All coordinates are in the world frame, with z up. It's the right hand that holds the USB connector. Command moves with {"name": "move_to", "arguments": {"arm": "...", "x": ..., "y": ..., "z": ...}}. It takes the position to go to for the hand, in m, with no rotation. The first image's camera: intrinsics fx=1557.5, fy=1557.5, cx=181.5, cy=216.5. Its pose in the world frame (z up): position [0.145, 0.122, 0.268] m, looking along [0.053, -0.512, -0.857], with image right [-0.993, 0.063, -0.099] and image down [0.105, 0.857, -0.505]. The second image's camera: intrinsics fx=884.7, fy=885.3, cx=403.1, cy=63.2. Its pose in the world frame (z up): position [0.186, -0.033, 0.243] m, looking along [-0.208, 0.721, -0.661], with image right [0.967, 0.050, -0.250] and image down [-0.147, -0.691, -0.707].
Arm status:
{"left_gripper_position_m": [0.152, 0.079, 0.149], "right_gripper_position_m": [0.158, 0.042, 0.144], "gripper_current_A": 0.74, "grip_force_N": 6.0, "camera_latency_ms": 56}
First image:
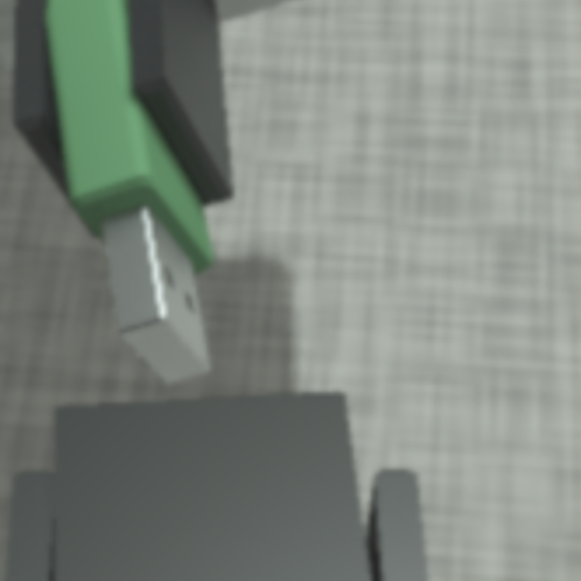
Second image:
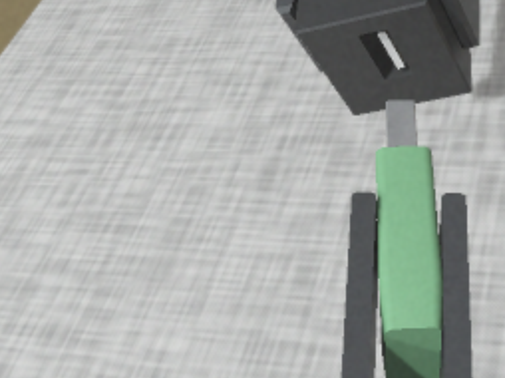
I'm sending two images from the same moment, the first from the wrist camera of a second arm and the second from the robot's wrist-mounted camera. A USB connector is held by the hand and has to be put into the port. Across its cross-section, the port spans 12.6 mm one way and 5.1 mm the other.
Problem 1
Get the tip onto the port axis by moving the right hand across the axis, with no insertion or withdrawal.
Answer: {"name": "move_to", "arguments": {"arm": "right", "x": 0.156, "y": 0.042, "z": 0.146}}
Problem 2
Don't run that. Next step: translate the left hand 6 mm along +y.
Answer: {"name": "move_to", "arguments": {"arm": "left", "x": 0.152, "y": 0.085, "z": 0.149}}
